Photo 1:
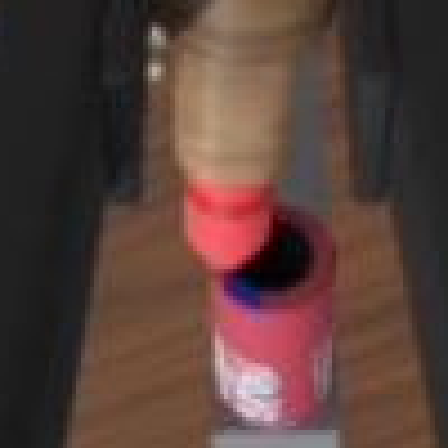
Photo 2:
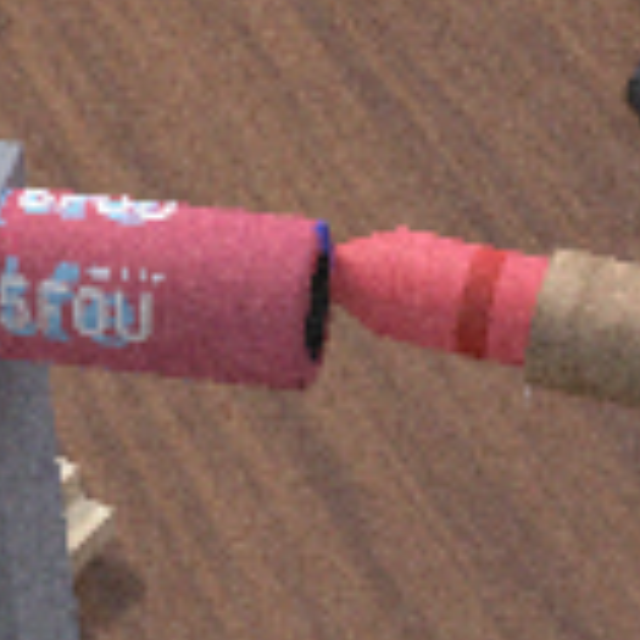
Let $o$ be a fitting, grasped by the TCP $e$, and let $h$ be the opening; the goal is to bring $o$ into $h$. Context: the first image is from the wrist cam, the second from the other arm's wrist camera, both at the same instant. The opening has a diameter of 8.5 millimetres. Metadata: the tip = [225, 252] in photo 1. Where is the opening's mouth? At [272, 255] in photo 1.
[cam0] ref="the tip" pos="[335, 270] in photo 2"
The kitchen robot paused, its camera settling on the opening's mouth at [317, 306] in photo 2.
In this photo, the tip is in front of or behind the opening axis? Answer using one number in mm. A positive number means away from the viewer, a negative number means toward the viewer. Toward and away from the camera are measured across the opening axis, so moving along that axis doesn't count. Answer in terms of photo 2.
+3.8

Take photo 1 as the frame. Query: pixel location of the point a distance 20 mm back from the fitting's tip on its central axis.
[234, 117]

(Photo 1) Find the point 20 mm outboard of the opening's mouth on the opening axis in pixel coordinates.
[270, 134]

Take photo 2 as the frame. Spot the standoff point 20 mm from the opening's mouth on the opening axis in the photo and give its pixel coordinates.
[586, 335]

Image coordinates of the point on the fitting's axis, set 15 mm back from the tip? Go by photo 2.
[529, 313]

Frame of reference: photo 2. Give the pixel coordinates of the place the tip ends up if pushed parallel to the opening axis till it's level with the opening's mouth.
[331, 270]

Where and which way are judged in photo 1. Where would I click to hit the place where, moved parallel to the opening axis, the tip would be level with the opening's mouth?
[225, 253]

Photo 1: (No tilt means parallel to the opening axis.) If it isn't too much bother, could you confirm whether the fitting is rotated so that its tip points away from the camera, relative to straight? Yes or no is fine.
No

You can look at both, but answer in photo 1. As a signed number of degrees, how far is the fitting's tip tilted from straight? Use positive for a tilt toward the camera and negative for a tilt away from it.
+5°
